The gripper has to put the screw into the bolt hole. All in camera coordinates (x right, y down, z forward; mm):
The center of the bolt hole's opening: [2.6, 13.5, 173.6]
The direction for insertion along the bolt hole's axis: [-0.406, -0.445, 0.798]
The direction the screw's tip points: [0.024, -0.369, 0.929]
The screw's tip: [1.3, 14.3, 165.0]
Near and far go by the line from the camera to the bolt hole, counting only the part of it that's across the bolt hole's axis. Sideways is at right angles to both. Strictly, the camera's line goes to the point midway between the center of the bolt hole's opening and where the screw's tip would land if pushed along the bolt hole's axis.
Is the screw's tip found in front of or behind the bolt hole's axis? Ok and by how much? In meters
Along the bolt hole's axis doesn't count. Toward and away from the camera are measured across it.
in front, 0.0053 m

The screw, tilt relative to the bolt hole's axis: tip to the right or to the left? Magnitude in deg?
right, 17°

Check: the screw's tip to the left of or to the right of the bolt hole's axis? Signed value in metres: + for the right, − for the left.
-0.0019

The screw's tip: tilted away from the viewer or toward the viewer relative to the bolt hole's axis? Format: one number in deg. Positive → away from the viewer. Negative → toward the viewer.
21
